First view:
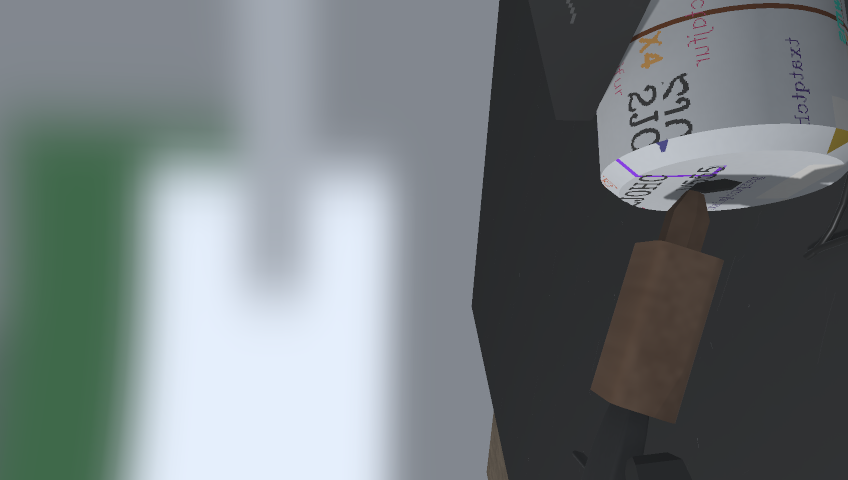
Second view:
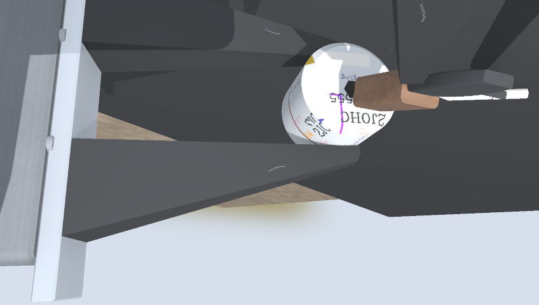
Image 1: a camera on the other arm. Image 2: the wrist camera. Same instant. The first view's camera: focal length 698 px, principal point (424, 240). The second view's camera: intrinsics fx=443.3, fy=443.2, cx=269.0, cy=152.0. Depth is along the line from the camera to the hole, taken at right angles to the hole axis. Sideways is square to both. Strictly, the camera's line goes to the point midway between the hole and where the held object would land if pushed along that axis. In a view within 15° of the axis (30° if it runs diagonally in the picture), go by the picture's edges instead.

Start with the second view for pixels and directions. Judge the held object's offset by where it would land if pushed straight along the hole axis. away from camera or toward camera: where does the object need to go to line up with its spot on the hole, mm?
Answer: away from camera, 1.9 mm
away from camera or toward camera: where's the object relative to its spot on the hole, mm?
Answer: toward camera, 1.9 mm
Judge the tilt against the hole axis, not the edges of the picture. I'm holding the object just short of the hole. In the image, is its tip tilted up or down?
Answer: Up
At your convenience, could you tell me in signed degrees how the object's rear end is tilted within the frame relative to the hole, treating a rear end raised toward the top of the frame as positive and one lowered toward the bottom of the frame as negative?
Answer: -19.4°
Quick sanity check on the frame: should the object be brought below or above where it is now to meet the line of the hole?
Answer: Above
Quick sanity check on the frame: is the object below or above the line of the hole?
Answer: Below
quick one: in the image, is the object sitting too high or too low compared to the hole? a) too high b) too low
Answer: b
